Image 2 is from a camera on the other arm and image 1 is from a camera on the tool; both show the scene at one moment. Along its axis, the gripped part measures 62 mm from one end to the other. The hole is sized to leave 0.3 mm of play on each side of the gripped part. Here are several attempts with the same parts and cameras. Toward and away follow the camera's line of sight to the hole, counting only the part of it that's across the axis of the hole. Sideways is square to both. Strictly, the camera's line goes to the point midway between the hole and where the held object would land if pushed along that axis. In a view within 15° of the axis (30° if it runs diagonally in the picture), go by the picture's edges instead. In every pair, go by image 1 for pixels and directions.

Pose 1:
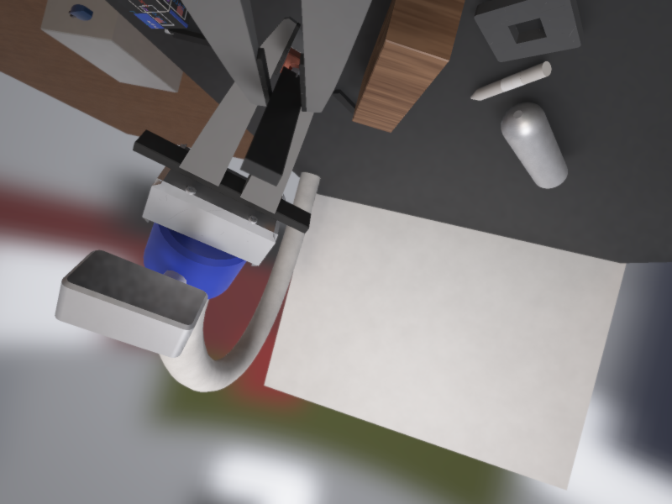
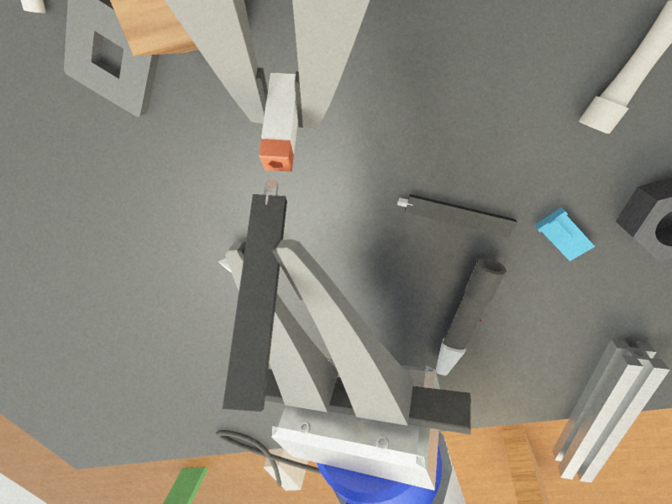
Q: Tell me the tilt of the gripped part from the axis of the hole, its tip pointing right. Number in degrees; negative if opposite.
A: 0

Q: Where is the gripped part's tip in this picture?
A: (295, 72)

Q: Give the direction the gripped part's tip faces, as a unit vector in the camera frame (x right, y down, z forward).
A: [0.06, -0.74, 0.67]

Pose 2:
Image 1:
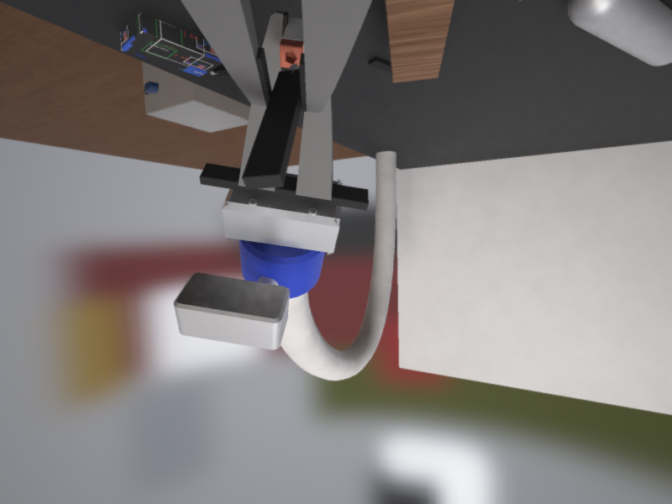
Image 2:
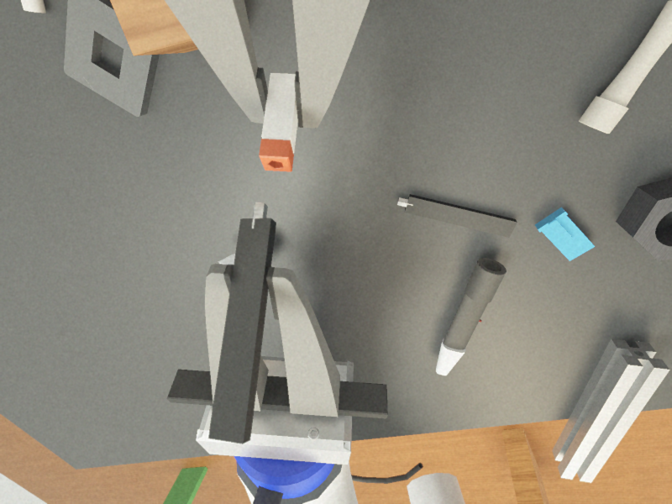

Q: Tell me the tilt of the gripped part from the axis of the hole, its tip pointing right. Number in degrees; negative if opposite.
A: 0

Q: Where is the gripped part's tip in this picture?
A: (295, 69)

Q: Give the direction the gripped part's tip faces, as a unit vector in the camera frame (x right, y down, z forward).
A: [0.06, -0.78, 0.62]

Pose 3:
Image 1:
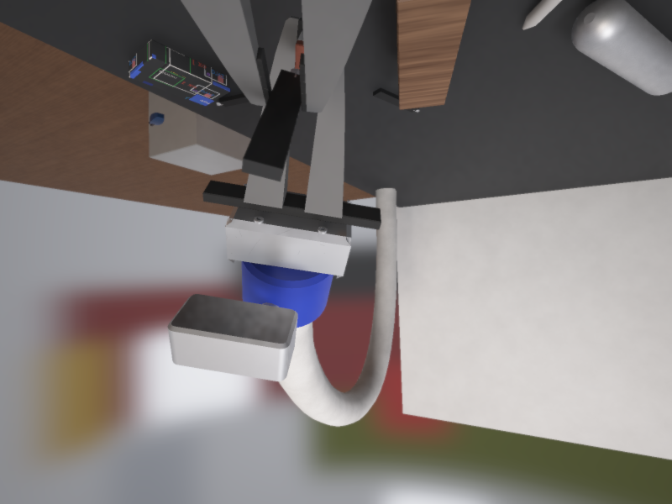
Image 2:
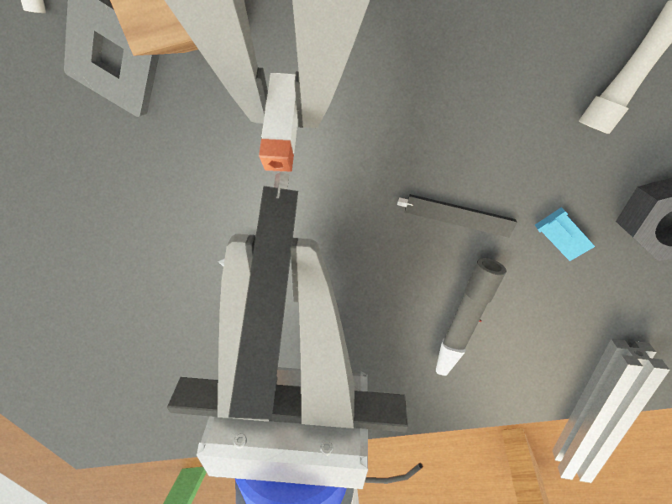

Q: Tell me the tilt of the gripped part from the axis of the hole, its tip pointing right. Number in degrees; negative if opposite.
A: -1

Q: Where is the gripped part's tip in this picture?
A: (295, 73)

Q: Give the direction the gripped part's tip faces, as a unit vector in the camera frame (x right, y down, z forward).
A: [0.05, -0.73, 0.68]
